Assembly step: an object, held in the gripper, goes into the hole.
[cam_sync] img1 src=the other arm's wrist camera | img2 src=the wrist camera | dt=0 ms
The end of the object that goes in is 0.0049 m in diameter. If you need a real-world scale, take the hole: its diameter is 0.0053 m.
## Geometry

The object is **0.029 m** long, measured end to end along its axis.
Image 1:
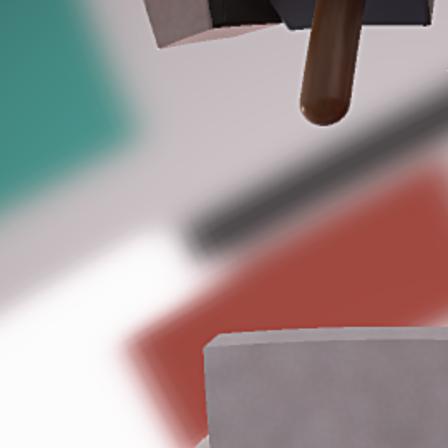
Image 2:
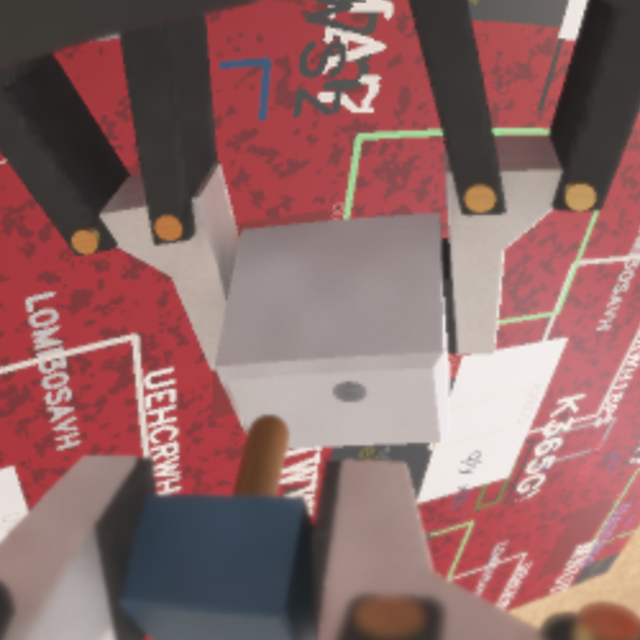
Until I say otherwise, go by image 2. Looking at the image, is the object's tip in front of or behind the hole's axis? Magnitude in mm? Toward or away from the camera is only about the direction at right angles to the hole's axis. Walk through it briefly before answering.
Image 2: tip at (272, 419), hole at (349, 392)
Image 1: tip at (322, 124), hole at (322, 328)
Let g be the gap along the axis, d the offset away from image 2's camera, and s the offset to the right in image 2
s ≈ -10.0 mm
In image 2 it looks 3.7 mm out along the axis: 0.8 g + 0.6 d + 0.03 s = 3.7
In image 1 it looks 20.4 mm out along the axis: 1.0 g - 0.02 d - 0.01 s = 20.4
Solving: g = 19.9 mm, d = -19.9 mm
So: In front, 19.9 mm
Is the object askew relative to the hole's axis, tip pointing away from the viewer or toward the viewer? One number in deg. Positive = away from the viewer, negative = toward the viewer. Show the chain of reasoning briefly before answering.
Tip at (272, 419)
20 mm back along its center line: (238, 566)
If it were straight, that would be at (254, 573)
The difference has a component of 4.4 px toward the viewer
At about 3.78 px/mm, that's 4.4 / 3.78 = 1.2 mm
Its tail end leans asin(1.2 / 20) = 3° that way, so its tip points away from the viewer
So: 3
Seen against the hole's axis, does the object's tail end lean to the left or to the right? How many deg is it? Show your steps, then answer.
Tip at (272, 419)
20 mm back along its center line: (238, 566)
If it were straight, that would be at (254, 573)
The difference has a component of 16.1 px to the left
At about 9.36 px/mm, that's 16.1 / 9.36 = 1.7 mm
Its tail end leans asin(1.7 / 20) = 5° that way, so its tip points to the right
So: Left, 5 degrees
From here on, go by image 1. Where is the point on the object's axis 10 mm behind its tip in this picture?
(334, 38)
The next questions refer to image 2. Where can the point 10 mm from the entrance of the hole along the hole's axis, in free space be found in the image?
(346, 446)
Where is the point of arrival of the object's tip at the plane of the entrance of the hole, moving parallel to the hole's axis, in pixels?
(288, 297)
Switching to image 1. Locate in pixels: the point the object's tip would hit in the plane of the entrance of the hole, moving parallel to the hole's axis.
(315, 324)
